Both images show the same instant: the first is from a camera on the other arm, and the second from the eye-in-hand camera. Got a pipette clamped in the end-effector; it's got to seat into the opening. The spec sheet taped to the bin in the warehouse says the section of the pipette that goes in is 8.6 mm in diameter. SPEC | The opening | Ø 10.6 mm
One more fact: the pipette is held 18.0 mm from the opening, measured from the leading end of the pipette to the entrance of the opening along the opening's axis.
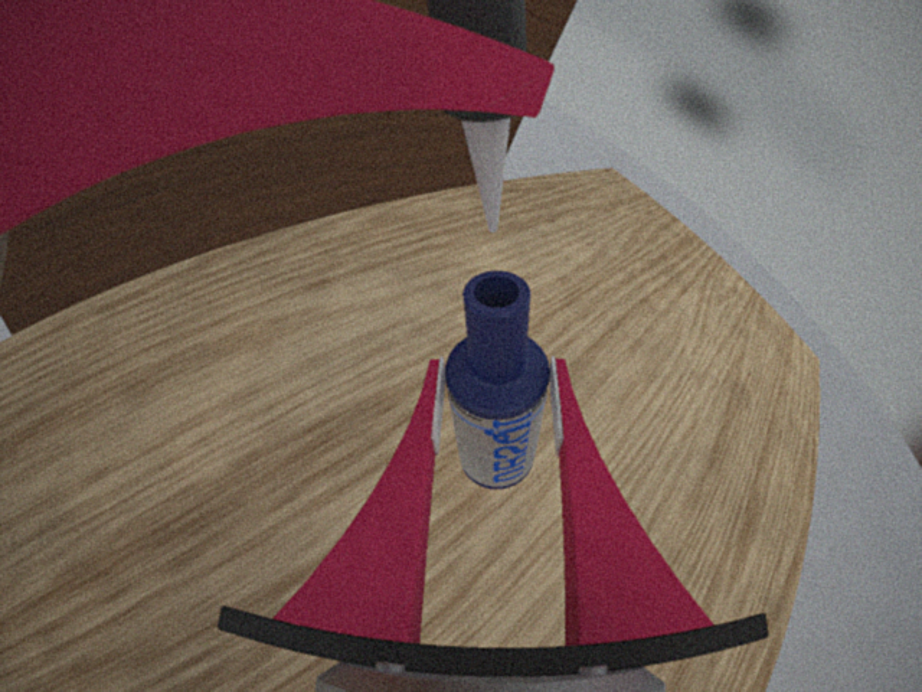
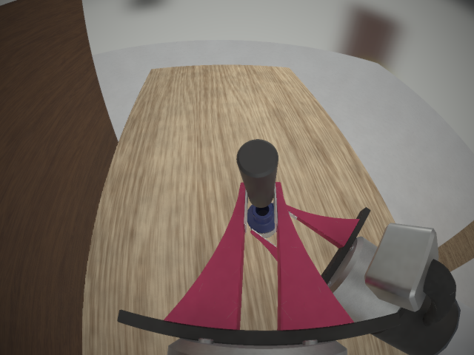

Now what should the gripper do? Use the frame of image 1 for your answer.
It's lined up and straight, so push it straight in.
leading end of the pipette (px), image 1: x=493, y=229
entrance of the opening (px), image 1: x=496, y=291
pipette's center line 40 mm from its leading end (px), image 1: x=478, y=28
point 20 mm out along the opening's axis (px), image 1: x=495, y=219
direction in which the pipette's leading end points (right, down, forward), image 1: [0.10, 0.60, 0.79]
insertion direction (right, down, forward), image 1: [0.07, 0.62, 0.78]
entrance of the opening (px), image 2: x=262, y=209
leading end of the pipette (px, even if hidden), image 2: x=261, y=204
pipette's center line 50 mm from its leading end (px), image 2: x=259, y=183
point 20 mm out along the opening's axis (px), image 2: x=261, y=203
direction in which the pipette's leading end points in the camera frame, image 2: [0.13, 0.32, 0.94]
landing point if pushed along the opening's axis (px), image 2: x=262, y=210
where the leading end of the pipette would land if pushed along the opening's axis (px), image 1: x=494, y=293
